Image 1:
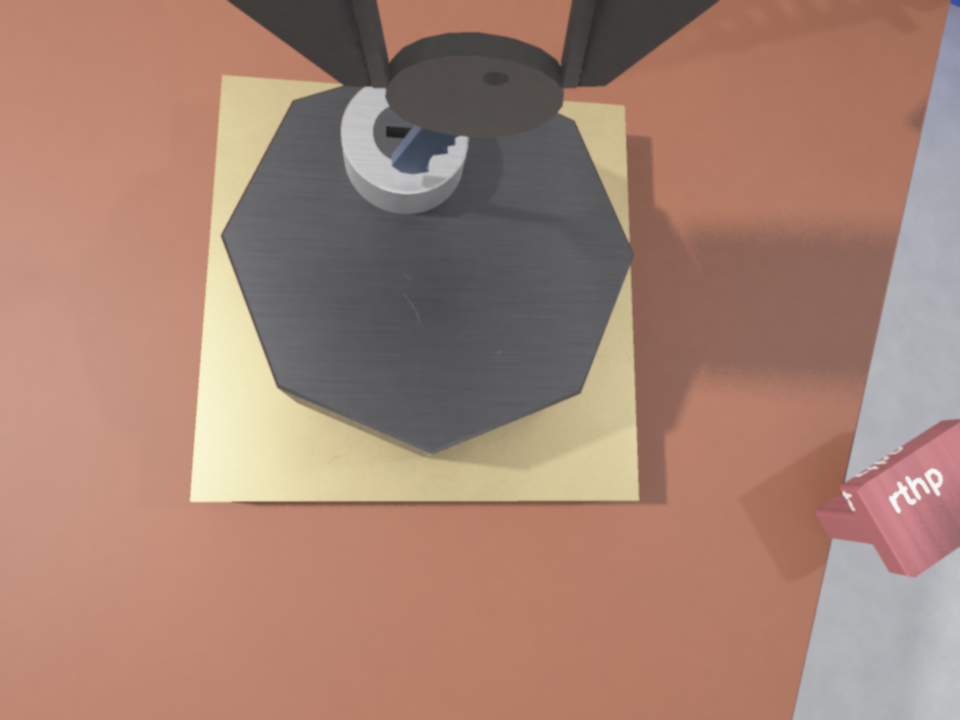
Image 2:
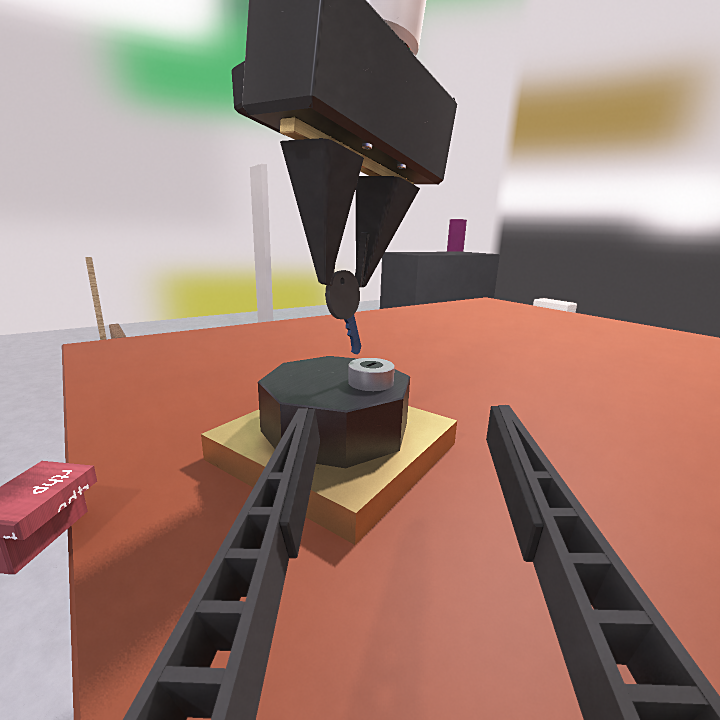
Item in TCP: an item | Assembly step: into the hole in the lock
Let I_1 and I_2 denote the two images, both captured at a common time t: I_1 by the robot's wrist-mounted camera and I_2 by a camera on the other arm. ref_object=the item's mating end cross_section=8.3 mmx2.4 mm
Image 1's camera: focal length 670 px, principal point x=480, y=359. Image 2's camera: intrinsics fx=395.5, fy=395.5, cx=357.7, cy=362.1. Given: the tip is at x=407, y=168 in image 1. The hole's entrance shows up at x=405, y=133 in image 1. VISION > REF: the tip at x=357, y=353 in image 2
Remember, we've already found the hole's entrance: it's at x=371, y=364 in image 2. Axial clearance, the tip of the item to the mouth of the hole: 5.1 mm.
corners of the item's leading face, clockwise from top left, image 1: x=401, y=161, x=413, y=163, x=412, y=174, x=401, y=172
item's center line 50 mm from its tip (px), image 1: x=506, y=56
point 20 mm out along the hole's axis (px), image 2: x=372, y=332
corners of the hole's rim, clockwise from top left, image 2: x=365, y=365, x=373, y=362, x=377, y=363, x=369, y=366
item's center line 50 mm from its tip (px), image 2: x=338, y=275
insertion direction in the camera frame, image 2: [-0.03, 0.95, 0.31]
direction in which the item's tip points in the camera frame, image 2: [0.21, 0.87, 0.45]
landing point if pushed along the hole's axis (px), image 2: x=356, y=361
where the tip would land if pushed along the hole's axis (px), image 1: x=406, y=178
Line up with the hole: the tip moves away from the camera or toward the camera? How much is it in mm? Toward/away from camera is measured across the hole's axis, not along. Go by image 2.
toward, 5.6 mm
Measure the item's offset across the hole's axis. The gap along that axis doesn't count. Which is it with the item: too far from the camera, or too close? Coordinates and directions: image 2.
Too far from the camera, 5.6 mm.
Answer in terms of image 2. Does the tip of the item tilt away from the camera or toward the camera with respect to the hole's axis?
away
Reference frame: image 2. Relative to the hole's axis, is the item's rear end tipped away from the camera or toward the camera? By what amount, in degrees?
toward, 9°
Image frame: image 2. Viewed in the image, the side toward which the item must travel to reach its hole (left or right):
Right
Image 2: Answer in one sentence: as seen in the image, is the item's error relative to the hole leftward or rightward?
Its error is leftward.
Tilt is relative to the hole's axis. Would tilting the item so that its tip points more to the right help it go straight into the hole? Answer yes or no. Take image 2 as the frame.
no
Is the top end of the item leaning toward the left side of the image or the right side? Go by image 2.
Left side
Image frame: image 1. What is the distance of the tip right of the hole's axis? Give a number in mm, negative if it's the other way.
0.7
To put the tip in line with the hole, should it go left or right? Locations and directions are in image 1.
left
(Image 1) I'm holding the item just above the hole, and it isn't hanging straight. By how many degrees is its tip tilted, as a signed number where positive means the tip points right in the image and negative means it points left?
-15°
